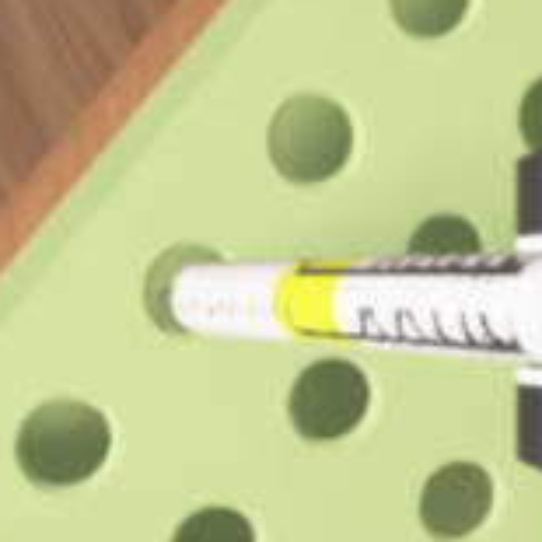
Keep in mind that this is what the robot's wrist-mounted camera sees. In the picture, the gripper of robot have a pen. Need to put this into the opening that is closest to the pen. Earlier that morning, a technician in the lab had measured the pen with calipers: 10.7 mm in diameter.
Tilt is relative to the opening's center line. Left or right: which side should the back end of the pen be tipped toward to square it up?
Left
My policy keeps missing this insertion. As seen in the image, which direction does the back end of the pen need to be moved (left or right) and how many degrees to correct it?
Left, 5 degrees
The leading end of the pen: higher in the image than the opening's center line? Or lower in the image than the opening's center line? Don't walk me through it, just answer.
Higher
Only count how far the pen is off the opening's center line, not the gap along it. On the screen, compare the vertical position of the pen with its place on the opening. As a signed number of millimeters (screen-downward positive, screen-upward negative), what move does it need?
+1 mm
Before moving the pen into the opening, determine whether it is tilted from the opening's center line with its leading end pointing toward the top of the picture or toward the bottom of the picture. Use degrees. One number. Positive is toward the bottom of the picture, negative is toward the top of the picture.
10
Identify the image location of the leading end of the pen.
(158, 295)
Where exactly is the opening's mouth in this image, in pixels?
(194, 290)
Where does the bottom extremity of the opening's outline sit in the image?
(195, 333)
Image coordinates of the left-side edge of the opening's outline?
(149, 293)
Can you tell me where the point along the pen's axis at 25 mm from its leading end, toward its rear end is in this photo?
(208, 297)
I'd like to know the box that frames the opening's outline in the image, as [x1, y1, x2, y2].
[149, 246, 237, 333]
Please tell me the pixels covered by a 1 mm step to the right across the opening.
5.7
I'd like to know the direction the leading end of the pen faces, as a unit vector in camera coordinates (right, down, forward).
[-0.47, 0.00, 0.88]
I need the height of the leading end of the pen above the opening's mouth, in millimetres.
8
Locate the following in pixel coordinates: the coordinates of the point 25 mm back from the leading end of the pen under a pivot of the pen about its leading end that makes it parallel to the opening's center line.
(194, 326)
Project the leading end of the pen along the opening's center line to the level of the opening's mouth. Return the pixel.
(148, 286)
